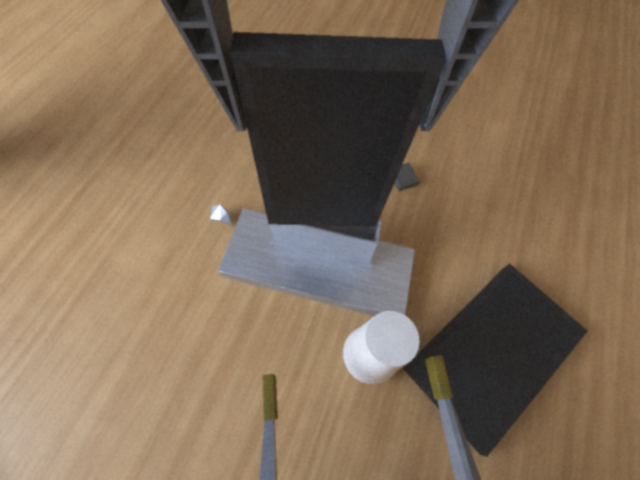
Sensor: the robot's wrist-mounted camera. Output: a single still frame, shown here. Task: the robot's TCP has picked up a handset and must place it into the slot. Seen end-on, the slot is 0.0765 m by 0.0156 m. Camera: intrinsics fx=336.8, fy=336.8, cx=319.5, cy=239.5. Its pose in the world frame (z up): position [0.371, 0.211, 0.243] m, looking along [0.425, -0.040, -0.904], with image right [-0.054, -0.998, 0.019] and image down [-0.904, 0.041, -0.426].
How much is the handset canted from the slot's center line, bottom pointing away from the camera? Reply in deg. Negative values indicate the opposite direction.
+1
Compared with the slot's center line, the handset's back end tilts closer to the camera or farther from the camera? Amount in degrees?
Closer, 1°
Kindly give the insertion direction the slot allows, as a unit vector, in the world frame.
[0.00, 0.00, -1.00]
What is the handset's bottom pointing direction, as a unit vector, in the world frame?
[0.02, 0.02, -1.00]
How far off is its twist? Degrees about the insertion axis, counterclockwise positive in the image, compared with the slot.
+14
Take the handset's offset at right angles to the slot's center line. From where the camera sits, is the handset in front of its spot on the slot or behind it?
in front
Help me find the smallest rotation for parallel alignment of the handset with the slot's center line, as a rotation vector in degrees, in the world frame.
[-1, 1, 0]
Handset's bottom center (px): (322, 218)
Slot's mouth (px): (325, 219)
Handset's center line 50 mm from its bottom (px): (326, 174)
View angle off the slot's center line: 29°
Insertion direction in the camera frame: [-0.02, 0.43, 0.90]
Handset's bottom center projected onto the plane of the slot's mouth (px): (322, 227)
